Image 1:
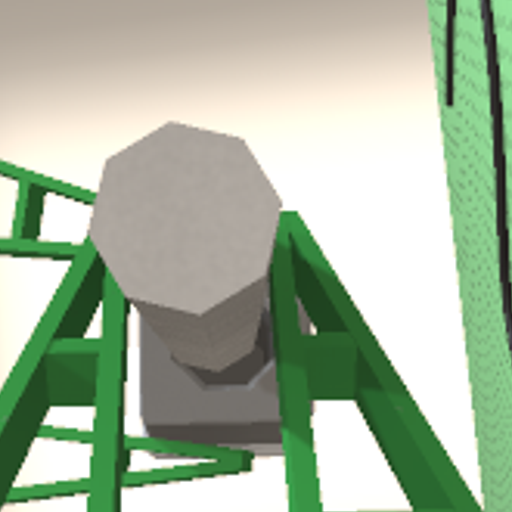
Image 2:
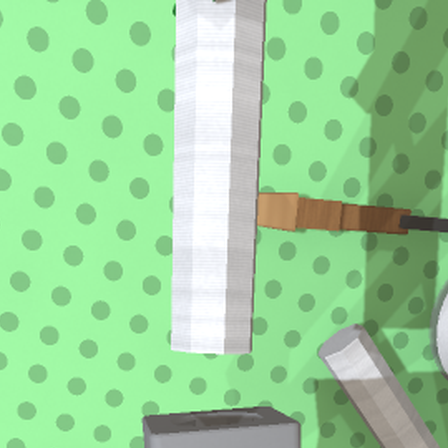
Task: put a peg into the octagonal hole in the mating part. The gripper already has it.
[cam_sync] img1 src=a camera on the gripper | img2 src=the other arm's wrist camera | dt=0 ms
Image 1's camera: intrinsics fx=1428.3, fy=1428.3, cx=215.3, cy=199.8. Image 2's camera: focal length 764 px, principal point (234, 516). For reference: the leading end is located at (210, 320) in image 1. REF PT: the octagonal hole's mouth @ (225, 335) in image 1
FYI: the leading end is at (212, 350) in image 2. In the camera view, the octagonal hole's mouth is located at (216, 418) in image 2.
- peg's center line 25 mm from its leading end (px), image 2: (216, 199)
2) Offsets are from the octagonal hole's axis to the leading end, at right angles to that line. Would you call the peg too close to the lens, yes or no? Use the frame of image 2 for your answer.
Yes
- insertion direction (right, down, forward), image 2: [0.06, 0.96, 0.27]
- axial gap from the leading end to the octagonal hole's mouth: 12.4 mm
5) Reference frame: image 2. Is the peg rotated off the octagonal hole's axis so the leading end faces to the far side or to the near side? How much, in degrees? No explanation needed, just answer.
far side, 0.7°
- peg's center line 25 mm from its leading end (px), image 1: (206, 304)
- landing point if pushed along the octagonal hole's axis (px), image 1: (210, 334)
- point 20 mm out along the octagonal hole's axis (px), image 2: (209, 306)
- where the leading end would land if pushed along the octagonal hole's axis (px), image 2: (216, 420)
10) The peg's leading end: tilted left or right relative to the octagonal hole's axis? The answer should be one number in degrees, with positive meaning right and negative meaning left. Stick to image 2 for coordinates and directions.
-5.4
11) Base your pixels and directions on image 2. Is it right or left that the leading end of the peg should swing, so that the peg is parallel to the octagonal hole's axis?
right
